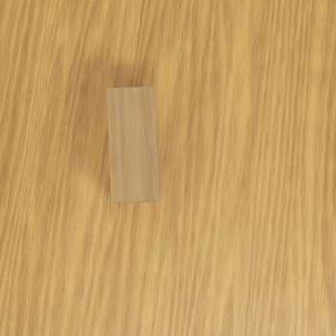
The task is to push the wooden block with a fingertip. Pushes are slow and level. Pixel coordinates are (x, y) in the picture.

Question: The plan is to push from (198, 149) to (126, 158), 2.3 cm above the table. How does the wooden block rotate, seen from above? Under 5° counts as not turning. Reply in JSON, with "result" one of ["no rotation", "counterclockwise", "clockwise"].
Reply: {"result": "clockwise"}

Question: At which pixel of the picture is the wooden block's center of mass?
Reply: (133, 147)

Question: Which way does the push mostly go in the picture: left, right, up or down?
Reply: left
